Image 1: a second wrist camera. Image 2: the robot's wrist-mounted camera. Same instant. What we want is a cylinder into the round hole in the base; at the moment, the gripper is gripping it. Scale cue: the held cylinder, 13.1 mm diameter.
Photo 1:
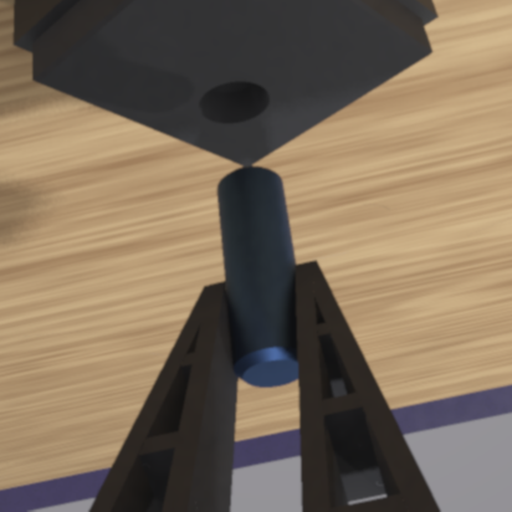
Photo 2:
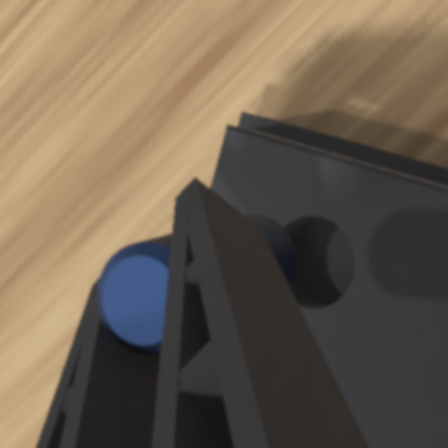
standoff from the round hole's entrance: 18.2 mm
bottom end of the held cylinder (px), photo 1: [249, 182]
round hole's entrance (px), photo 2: [312, 261]
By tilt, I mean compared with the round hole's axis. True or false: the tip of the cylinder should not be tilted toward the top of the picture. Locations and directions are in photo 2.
True
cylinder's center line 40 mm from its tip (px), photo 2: [142, 299]
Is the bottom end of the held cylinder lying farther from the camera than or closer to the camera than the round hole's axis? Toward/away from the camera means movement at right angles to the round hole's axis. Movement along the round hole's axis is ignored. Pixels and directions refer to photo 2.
farther
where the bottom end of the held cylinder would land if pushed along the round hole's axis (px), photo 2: [305, 255]
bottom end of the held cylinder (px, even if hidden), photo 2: [256, 256]
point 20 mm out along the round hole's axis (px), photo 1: [247, 186]
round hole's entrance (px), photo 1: [234, 103]
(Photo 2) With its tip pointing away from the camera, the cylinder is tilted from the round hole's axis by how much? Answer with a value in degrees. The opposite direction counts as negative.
6
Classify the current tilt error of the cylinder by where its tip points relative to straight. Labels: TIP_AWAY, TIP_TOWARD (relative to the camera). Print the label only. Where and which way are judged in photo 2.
TIP_AWAY
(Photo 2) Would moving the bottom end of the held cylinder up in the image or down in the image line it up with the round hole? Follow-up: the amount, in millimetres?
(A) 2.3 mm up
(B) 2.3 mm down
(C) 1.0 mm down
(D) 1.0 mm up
C
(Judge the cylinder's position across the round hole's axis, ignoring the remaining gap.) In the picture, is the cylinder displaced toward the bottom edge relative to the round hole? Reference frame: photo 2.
No
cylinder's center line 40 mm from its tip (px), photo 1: [273, 372]
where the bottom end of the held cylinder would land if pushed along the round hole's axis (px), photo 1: [237, 106]
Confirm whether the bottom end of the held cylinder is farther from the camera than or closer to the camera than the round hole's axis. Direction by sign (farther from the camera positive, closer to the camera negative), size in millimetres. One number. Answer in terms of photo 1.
1.5
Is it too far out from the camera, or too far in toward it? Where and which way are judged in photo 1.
Too far out from the camera, 1.5 mm.
